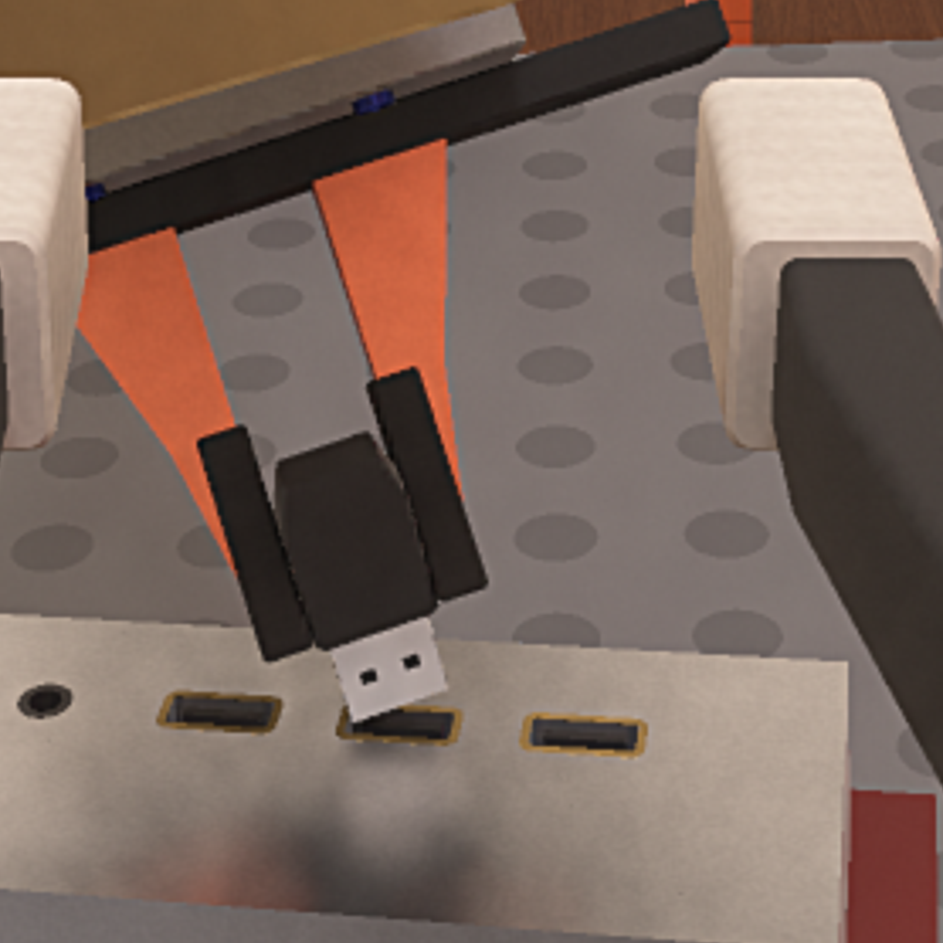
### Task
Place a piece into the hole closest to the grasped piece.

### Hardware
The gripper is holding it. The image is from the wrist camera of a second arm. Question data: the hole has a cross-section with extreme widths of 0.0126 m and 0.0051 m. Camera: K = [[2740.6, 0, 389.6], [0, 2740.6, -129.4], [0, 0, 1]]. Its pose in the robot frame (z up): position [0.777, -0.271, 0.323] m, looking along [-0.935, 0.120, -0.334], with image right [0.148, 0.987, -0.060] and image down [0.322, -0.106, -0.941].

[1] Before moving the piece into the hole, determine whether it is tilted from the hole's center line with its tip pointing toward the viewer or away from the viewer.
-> away
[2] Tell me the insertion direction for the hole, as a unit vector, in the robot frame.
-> [0.00, 0.00, -1.00]
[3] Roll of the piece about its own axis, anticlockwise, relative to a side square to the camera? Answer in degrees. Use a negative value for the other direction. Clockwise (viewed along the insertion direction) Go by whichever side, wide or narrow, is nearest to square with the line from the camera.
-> 2.0
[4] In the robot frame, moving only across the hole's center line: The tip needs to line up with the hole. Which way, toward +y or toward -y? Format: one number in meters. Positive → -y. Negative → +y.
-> 0.0000
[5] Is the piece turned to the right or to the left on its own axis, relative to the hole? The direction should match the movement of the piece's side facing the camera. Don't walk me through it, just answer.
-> right
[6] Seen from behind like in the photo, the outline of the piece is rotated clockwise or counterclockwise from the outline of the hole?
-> counterclockwise
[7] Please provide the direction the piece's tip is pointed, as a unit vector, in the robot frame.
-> [-0.04, 0.18, -0.98]
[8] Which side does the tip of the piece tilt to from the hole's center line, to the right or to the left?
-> right
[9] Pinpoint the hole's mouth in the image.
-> [399, 723]
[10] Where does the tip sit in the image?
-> [397, 695]
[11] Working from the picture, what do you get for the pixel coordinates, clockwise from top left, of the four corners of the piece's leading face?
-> [345, 700], [441, 667], [450, 690], [352, 724]
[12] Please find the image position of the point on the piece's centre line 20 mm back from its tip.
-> [356, 560]
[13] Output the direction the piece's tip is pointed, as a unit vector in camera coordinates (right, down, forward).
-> [0.23, 0.89, 0.38]
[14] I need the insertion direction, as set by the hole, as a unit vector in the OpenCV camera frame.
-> [0.06, 0.94, 0.33]
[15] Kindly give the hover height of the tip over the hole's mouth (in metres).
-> 0.0037
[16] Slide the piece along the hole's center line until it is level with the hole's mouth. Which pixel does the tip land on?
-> [399, 722]
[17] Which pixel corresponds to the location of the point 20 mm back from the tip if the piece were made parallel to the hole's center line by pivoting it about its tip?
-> [387, 549]
